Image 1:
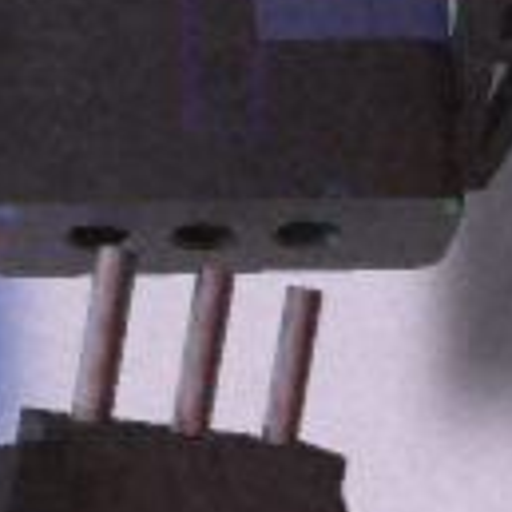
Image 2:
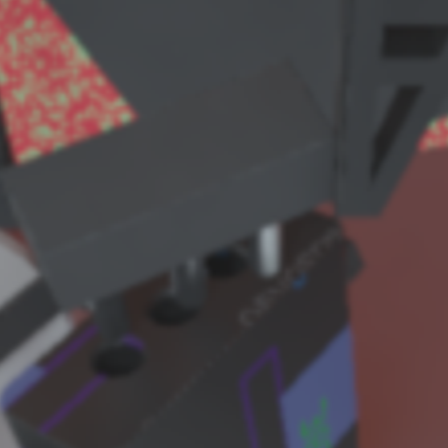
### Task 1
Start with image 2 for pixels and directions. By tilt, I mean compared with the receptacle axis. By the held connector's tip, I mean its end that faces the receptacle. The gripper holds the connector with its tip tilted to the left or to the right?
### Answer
The tip is tilted to the left.

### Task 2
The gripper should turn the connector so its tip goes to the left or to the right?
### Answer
So the tip goes to the right.

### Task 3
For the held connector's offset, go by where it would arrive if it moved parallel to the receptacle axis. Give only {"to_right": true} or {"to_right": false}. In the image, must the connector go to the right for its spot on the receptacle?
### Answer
{"to_right": false}

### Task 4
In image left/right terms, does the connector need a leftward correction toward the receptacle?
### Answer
Yes

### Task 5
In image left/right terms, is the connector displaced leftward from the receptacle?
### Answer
No

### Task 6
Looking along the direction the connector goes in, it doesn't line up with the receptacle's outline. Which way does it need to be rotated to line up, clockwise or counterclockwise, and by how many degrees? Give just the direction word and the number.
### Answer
counterclockwise 27

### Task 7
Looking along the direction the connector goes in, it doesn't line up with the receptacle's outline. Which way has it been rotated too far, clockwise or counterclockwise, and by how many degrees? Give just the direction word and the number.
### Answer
clockwise 27

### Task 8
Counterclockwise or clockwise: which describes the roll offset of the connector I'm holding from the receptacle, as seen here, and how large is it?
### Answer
Clockwise, 27°.

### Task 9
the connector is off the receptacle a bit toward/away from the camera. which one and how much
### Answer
toward, 1 mm

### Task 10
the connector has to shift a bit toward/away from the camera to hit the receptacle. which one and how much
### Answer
away, 1 mm

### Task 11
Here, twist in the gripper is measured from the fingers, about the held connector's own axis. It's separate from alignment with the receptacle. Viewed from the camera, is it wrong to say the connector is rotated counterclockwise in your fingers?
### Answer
No

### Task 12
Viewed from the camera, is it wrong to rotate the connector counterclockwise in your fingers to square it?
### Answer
Yes

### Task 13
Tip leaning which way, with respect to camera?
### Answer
Away from the camera.

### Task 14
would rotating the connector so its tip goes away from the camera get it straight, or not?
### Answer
no

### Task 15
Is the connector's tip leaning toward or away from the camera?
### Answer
It's leaning away from the camera.
